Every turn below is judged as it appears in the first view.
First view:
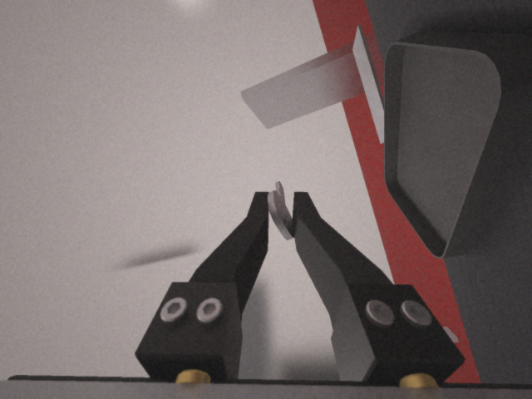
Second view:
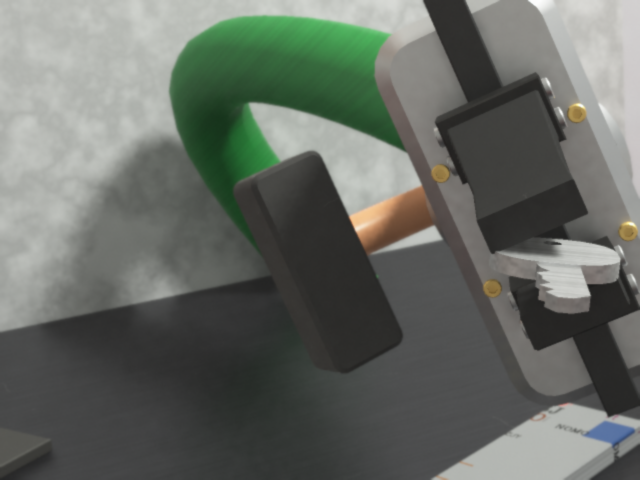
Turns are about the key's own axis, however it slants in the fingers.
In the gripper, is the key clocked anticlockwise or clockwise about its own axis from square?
Anticlockwise
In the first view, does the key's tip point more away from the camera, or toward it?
Away
